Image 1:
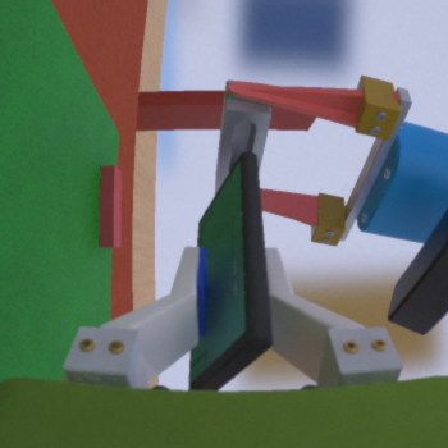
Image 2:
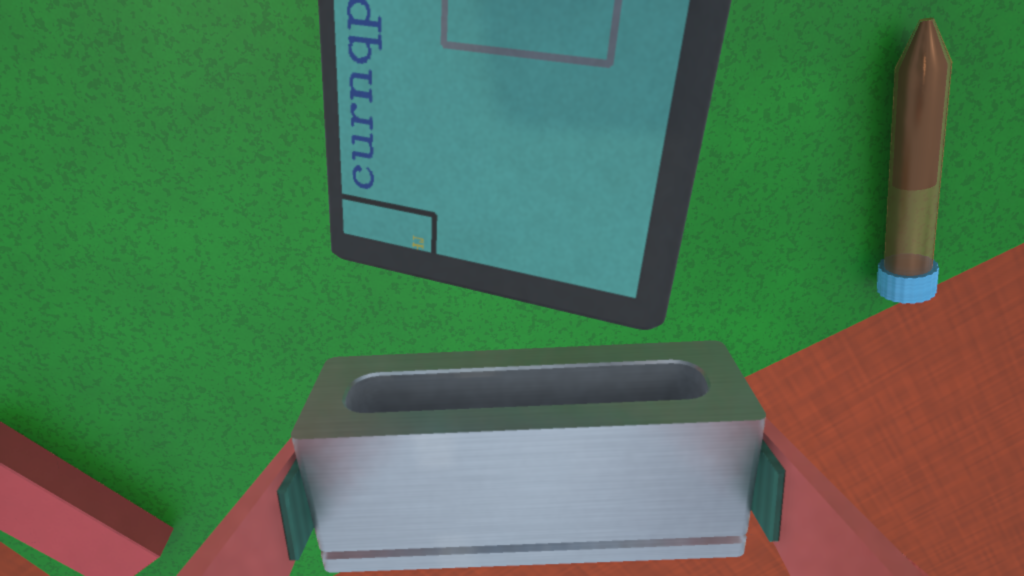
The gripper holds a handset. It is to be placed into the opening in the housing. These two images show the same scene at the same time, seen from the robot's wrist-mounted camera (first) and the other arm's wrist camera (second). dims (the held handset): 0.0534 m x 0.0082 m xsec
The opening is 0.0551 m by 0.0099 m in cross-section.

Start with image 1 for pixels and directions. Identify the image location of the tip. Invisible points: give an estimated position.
[226, 191]
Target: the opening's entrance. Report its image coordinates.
[239, 164]
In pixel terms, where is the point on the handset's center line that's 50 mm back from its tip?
[225, 271]
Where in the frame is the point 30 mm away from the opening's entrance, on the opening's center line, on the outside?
[239, 209]
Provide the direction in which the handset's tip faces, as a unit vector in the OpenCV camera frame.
[-0.05, -0.68, 0.73]
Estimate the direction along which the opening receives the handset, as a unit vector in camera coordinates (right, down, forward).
[-0.03, -0.77, 0.64]
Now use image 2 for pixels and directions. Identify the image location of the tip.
[488, 283]
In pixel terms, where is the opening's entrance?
[525, 385]
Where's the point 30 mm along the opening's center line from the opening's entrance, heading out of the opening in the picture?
[516, 197]
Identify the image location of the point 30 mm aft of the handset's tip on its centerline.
[501, 78]
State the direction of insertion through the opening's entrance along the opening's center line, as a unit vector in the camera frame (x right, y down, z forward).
[0.05, 0.90, 0.44]
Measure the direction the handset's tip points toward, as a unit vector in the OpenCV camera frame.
[-0.08, 0.90, 0.43]
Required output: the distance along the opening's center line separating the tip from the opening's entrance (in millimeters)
14.6 mm
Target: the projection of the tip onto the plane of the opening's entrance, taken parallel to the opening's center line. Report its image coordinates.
[493, 364]
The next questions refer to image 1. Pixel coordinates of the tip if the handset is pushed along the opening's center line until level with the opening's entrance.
[226, 171]
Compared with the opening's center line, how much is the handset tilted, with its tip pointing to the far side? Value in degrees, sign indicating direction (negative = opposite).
+7
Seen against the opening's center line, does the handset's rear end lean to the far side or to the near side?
Near side
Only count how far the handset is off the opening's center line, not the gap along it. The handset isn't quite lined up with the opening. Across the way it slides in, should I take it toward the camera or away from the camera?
toward
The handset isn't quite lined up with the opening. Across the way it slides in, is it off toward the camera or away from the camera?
away
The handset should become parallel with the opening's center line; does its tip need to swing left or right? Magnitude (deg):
Right, 1 degree
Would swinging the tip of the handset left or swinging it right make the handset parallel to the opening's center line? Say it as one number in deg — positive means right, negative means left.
+1
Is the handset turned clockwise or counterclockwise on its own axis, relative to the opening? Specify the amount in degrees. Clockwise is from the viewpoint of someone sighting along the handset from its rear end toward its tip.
Clockwise, 21 degrees
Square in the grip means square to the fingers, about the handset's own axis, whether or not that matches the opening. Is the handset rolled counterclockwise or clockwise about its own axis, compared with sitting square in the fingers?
Clockwise
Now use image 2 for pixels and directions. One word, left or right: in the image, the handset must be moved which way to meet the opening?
right
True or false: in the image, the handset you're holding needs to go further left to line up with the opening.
False
